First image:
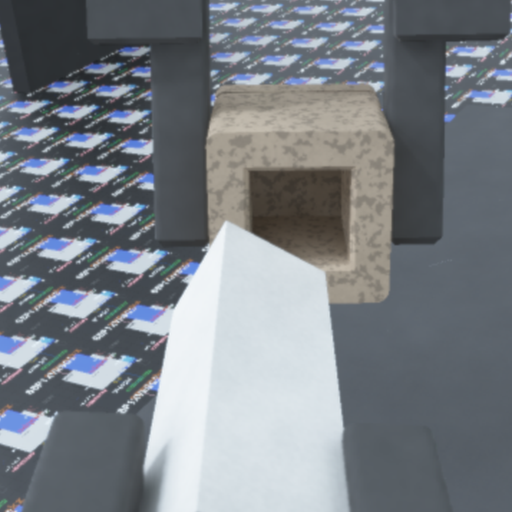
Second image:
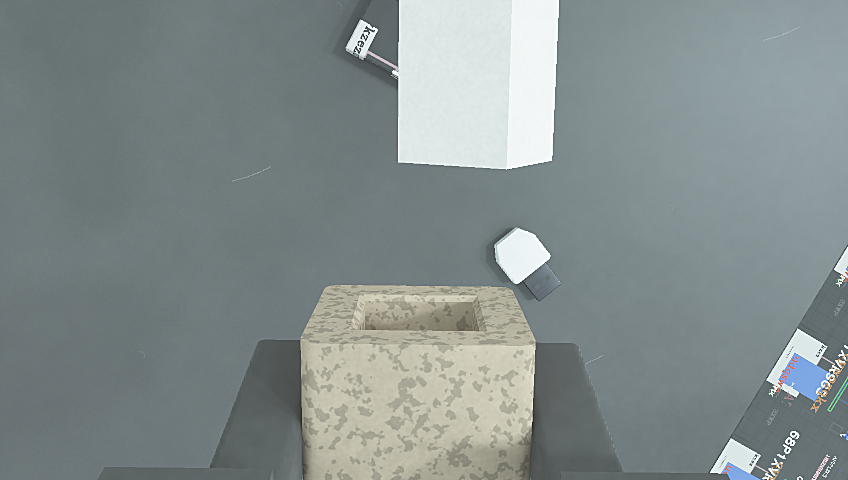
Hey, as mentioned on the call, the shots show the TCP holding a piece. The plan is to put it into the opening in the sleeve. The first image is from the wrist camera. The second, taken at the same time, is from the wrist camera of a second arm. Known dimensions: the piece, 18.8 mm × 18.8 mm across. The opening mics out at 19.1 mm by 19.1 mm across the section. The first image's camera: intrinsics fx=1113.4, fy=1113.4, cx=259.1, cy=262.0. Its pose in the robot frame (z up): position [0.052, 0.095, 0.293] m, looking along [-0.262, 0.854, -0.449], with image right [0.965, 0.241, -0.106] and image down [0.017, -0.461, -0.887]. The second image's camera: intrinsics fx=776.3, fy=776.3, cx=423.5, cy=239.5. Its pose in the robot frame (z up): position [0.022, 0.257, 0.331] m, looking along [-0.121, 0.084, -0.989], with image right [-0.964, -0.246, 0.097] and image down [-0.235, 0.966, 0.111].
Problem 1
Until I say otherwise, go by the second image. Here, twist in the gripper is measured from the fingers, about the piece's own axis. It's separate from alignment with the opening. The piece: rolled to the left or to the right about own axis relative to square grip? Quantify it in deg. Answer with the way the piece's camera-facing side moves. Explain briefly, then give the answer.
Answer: Across its leading end, its midline runs from (427, 158) to (530, 164)
Square in the fingers, that would run from (419, 160) to (534, 162)
So it's rolled about 27° to the left
=> left, 27°
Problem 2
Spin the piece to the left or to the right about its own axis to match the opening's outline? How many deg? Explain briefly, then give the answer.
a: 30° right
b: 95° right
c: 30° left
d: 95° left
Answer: Across its leading end, its midline runs from (427, 158) to (530, 164)
Matched to the opening, that would run from (419, 160) to (534, 162)
So it's rolled about 30° to the left
=> a
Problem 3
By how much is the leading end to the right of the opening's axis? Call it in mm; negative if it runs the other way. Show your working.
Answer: Leading end at (477, 161), opening at (418, 311)
Gap along the axis ≈ 24.5 mm
Pushed straight in, it lands at (473, 305)
Its miss has a component of 54.7 px to the right
Scale that way ≈ 5.98 px/mm
Offset = 54.7 / 5.98 = 9.1 mm
=> 9.1
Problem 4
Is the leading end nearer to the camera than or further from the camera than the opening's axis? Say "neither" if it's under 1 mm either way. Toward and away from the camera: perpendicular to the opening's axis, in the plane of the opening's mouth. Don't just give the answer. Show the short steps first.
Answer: The second image: leading end at (477, 161), opening at (418, 311)
The first image: leading end at (248, 291), opening at (299, 220)
Let g be the gap along the axis, d the offset away from the second image's camera, and s the offset to the right in the second image
s ≈ 9.2 mm
In the second image it looks 24.6 mm out along the axis: 0.96 g + 0.28 d - 0.01 s = 24.6
In the first image it looks 11.4 mm out along the axis: 0.35 g + 0.93 d - 0.1 s = 11.4
Solving: g = 24.6 mm, d = 4.0 mm
=> further
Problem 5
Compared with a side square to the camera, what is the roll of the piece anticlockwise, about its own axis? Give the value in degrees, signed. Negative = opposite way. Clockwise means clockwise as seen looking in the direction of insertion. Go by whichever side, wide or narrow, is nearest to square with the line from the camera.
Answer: -26
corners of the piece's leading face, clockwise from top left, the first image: (226, 220), (324, 272), (269, 359), (173, 310)
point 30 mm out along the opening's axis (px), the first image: (304, 283)
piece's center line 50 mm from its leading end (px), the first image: (241, 450)
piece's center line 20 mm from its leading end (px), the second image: (480, 35)
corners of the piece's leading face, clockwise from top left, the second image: (397, 162), (452, 154), (552, 160), (506, 169)
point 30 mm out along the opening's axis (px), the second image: (420, 127)
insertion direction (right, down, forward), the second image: [-0.01, 0.98, 0.19]
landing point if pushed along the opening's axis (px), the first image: (250, 239)
